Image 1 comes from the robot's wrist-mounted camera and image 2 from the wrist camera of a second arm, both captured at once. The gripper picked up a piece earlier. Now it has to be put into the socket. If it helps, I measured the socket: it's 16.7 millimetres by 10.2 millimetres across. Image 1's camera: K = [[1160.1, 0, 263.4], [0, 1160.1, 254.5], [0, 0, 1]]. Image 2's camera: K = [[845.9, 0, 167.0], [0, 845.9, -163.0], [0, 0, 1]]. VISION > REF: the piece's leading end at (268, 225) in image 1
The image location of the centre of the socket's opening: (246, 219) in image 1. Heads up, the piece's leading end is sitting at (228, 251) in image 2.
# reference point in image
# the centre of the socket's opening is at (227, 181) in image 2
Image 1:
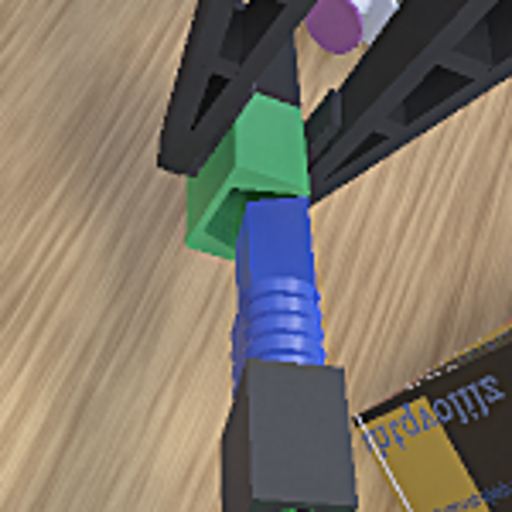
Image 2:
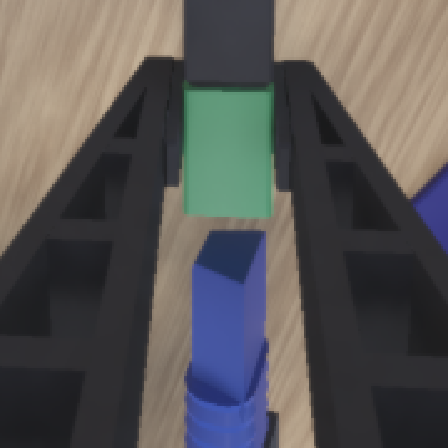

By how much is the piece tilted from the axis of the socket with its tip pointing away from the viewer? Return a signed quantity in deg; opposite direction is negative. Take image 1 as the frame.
0.0

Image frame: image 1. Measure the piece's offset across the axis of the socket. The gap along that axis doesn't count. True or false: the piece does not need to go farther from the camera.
False

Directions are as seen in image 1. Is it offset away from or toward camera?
Toward

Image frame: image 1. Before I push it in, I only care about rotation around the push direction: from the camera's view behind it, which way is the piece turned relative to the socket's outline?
Counterclockwise

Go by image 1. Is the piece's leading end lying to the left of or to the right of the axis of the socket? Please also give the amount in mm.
3.4 mm right
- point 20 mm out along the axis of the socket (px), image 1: (250, 317)
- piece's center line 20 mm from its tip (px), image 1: (275, 329)
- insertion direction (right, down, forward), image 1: [-0.04, -0.74, 0.67]
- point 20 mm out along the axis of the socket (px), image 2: (226, 299)
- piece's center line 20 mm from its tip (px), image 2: (227, 373)
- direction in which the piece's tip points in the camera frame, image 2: [0.00, -0.99, -0.12]
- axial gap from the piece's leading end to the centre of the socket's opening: 7.2 mm
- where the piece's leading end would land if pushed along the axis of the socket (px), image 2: (228, 205)
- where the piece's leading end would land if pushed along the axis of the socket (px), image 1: (266, 191)
